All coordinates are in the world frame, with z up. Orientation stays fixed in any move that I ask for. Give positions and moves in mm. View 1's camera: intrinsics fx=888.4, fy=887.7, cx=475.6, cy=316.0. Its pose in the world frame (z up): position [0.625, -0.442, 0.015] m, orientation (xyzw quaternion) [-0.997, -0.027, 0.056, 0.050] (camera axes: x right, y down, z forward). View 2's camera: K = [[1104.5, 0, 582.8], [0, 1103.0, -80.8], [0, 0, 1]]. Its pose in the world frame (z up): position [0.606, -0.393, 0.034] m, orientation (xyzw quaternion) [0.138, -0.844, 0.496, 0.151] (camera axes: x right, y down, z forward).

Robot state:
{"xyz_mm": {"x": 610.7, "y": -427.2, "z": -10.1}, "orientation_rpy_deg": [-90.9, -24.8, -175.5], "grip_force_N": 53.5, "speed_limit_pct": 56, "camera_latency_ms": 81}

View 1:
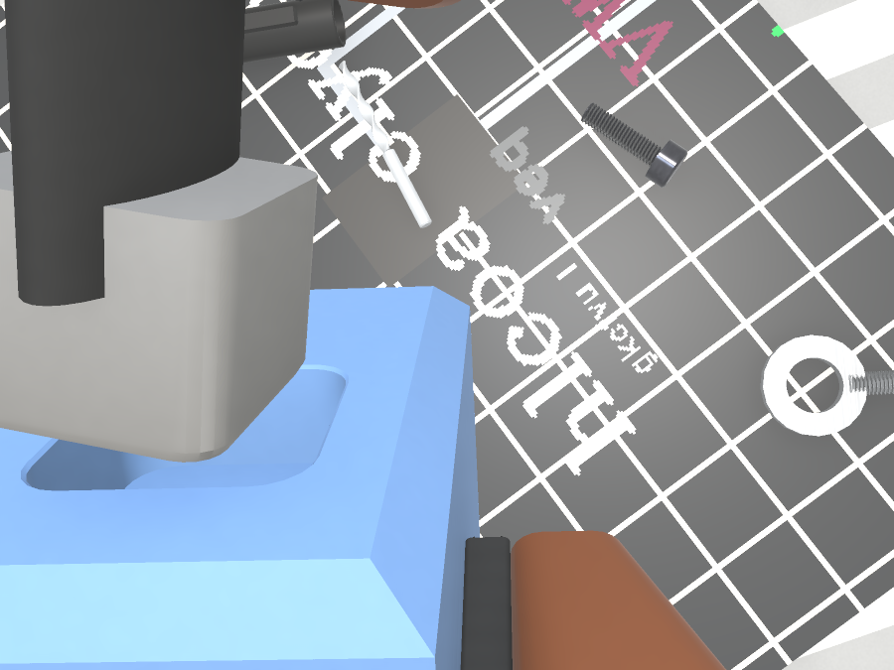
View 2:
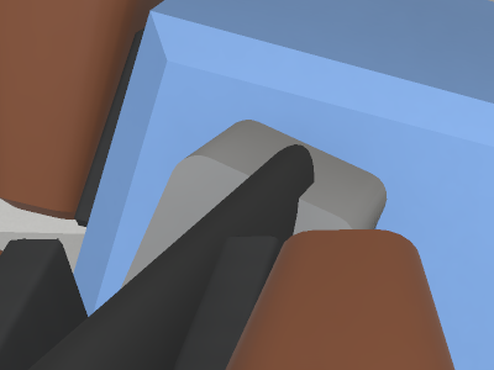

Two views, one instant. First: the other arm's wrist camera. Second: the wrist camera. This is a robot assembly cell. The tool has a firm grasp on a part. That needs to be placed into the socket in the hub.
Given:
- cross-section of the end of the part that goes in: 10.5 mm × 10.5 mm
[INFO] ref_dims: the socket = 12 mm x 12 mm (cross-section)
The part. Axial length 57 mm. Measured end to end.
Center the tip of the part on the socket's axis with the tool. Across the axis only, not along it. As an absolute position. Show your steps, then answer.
Now at {"x": 610.7, "y": -427.2, "z": -10.1}
Move by {"x": 0.0, "y": 1.8, "z": -3.8}
x: 610.7 + 0.0 = 610.7
y: -427.2 + 1.8 = -425.4
z: -10.1 - 3.8 = -13.9
Final answer: {"x": 610.7, "y": -425.4, "z": -13.9}
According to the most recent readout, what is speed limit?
56%
